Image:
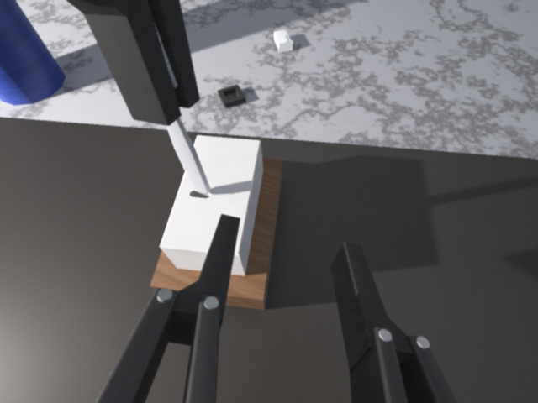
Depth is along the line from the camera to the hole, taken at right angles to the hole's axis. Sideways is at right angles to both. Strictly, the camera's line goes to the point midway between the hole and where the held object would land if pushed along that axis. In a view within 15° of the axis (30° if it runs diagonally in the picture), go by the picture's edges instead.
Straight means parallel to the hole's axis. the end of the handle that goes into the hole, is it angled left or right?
right

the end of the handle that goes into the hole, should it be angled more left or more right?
left

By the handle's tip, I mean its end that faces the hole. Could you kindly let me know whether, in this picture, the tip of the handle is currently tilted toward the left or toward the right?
The tip is tilted toward the right.

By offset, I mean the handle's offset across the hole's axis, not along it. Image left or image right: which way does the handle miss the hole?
Image right

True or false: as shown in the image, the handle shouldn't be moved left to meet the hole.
False

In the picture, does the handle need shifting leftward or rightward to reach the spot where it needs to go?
It needs shifting leftward.

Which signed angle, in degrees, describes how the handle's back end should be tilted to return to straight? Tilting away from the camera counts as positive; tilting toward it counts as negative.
-4°

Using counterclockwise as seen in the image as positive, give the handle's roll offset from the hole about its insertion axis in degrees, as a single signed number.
-11
